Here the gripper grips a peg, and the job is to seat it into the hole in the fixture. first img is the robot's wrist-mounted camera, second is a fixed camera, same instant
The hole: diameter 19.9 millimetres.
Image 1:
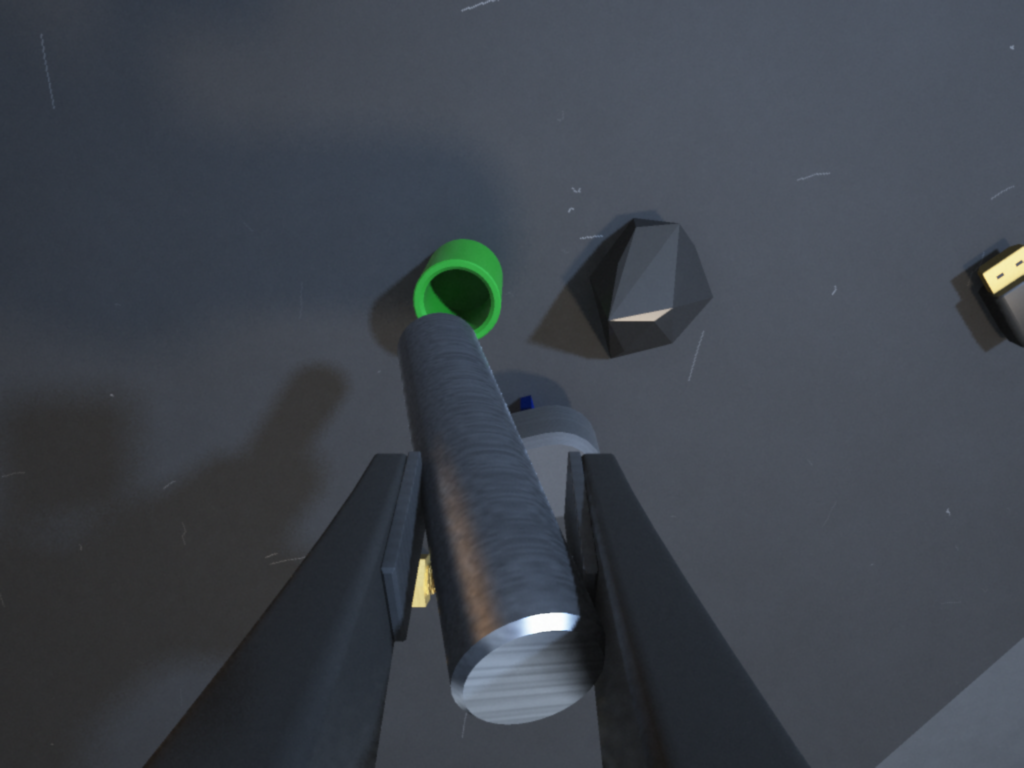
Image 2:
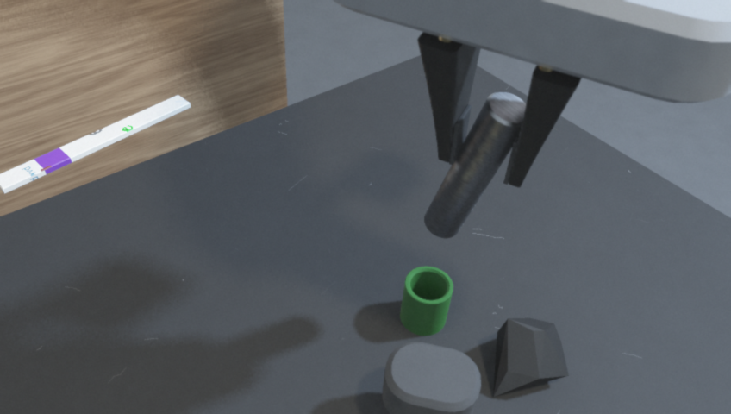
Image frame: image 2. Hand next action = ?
Tilt the peg's back end 12° left and 9° away from the camera, pivoting on its leading end. Move the peg 3.0 mm toward the camera. Then push it straight in.

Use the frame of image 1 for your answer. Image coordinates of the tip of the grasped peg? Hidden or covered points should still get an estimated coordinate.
(437, 348)

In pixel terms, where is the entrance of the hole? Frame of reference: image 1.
(457, 303)

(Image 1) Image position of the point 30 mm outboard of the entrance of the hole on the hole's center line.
(446, 340)

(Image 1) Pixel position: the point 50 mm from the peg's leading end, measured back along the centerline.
(479, 491)

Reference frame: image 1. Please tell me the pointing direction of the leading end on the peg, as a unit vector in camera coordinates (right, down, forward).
[-0.24, -0.49, 0.84]

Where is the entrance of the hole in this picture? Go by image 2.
(429, 284)

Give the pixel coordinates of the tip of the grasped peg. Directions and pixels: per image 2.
(441, 223)

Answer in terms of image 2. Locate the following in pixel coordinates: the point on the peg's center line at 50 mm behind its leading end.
(479, 159)

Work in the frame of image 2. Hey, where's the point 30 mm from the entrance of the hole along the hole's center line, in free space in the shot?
(436, 245)

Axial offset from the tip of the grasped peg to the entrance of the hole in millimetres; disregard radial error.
42.5 mm

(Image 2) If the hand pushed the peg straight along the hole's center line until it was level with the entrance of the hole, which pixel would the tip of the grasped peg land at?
(430, 280)

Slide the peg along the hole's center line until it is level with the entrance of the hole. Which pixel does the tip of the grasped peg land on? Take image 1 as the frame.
(454, 293)

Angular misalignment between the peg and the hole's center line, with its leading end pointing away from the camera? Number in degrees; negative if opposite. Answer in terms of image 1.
0
